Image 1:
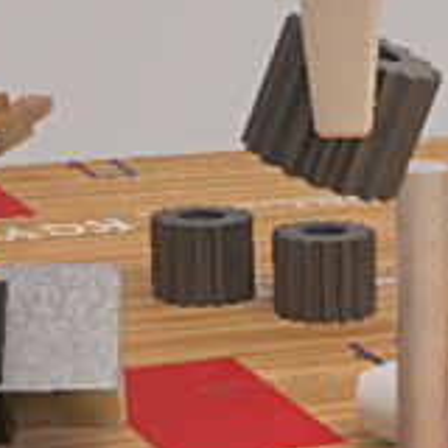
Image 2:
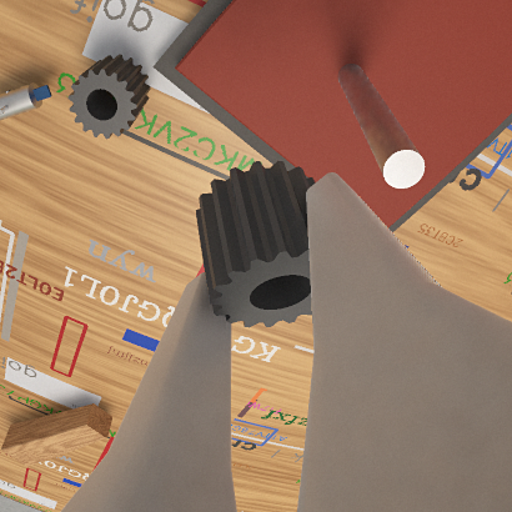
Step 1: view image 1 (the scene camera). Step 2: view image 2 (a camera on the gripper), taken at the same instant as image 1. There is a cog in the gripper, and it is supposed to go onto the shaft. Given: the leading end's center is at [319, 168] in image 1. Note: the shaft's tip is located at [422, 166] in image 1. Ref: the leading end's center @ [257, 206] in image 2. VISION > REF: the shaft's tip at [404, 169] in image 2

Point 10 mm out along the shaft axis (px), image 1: [421, 104]
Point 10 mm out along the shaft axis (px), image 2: [417, 194]
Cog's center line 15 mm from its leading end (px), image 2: [275, 270]
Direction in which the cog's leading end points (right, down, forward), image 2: [-0.24, -0.64, 0.73]
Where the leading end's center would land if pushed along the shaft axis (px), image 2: [258, 193]
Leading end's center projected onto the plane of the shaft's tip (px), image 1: [319, 201]
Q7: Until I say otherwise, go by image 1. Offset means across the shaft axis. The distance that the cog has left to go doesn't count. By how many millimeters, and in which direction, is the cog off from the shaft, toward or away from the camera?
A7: 25.4 mm toward the camera
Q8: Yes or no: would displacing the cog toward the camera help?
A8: No
